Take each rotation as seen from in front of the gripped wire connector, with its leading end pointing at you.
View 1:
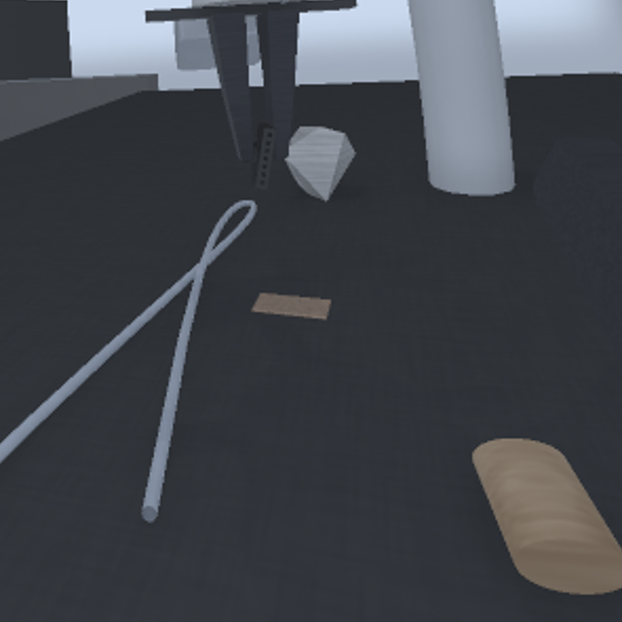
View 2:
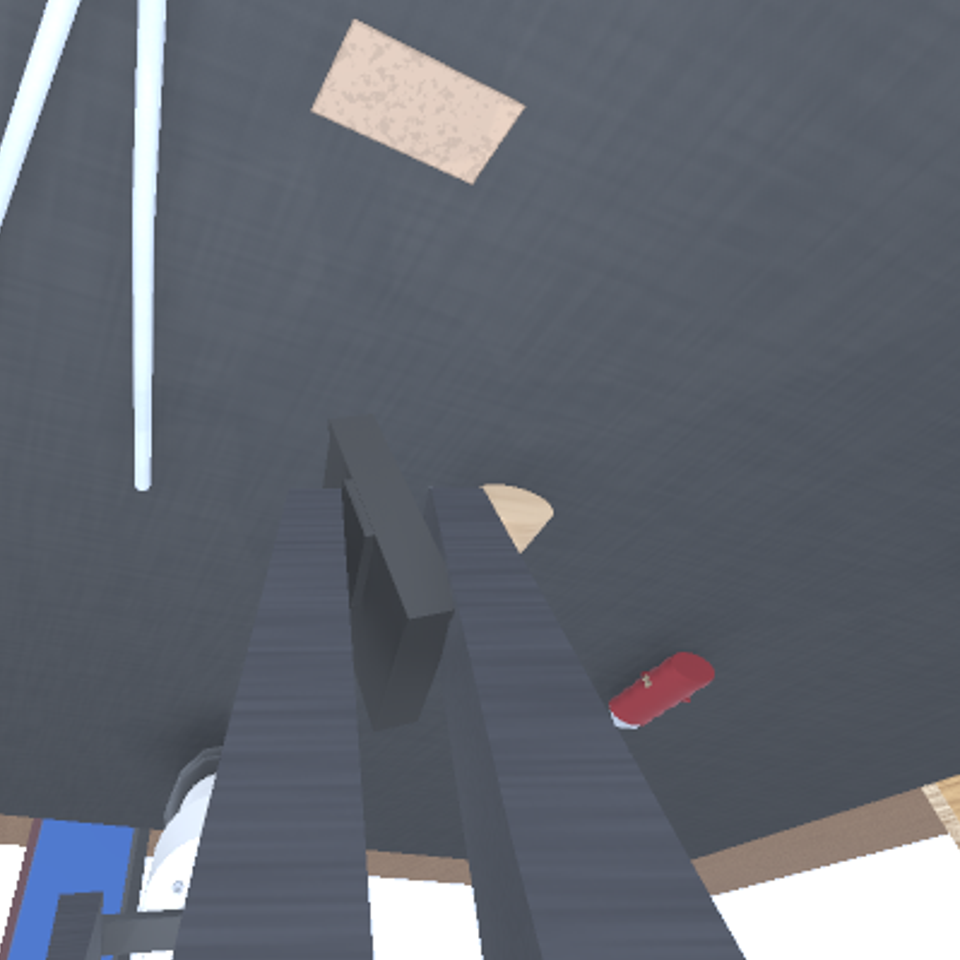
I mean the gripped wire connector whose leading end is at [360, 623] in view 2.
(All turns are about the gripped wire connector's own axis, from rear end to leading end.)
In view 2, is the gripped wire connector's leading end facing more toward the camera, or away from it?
away

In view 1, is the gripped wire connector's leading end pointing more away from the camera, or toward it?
toward

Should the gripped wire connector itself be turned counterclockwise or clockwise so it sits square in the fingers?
counterclockwise

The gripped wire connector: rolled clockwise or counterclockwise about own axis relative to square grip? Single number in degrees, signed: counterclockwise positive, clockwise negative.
-14
